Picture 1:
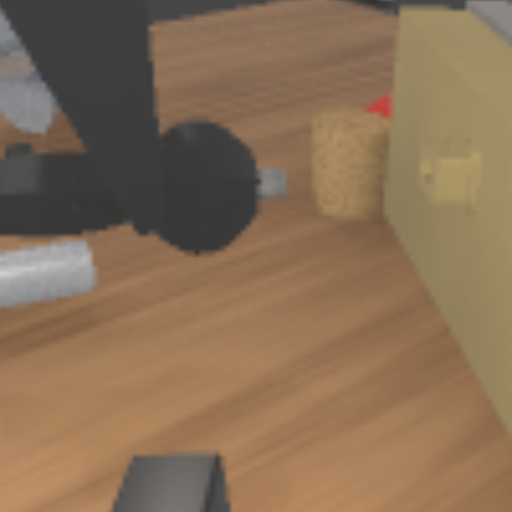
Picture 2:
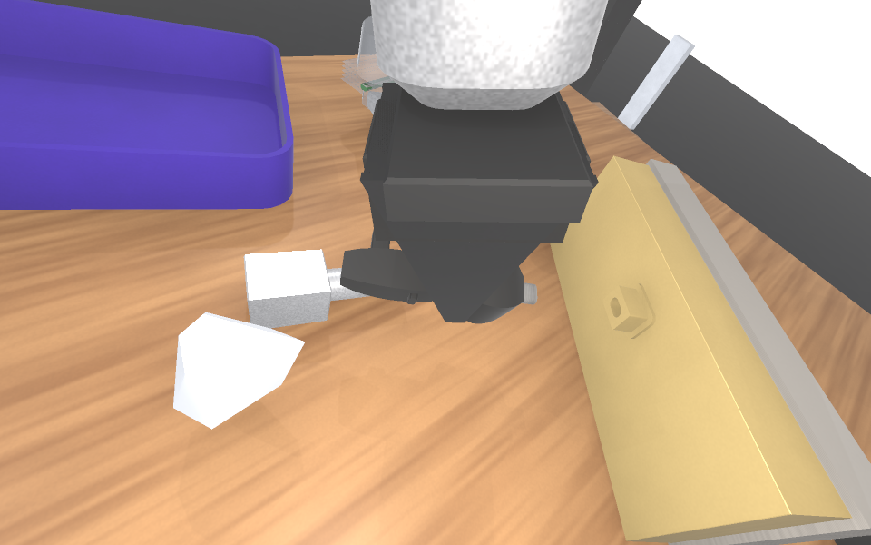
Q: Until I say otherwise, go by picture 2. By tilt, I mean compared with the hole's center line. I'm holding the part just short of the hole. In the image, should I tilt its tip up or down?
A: Down
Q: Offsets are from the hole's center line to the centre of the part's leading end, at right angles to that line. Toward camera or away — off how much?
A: 3.5 mm away from the camera.
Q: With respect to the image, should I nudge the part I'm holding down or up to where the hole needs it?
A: up
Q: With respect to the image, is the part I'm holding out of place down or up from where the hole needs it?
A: down
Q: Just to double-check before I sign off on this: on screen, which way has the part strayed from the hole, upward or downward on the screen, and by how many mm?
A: Downward, 0.6 mm
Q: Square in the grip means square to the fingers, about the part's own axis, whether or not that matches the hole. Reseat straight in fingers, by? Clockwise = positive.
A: -18°
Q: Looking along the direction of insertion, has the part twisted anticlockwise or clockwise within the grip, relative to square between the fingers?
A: clockwise
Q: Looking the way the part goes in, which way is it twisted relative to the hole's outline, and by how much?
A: Clockwise, 17°
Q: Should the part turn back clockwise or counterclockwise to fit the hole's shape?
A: counterclockwise
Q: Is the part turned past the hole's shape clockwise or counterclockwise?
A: clockwise
